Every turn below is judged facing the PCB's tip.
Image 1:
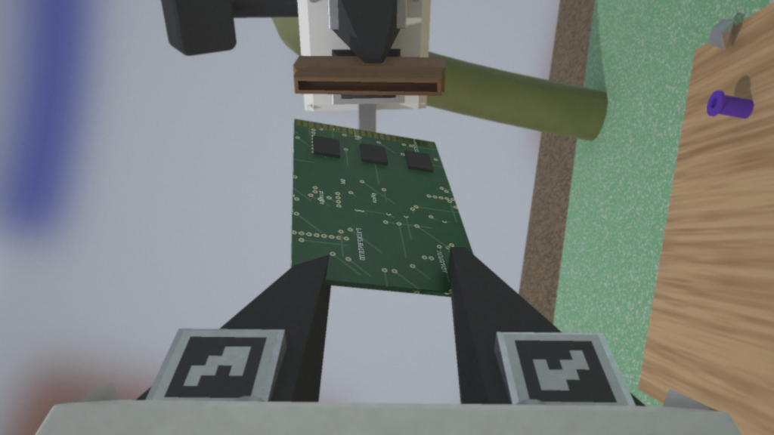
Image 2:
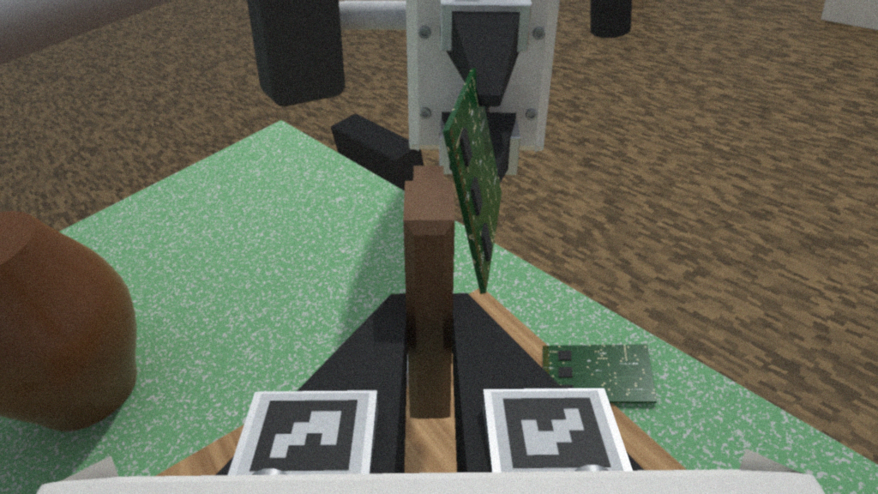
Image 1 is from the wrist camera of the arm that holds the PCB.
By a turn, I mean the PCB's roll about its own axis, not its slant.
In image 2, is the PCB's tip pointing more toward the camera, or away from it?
toward

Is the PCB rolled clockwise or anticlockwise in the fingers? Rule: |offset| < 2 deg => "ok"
anticlockwise

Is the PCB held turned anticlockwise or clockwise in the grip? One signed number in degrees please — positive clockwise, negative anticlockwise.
-14

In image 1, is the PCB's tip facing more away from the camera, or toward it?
away
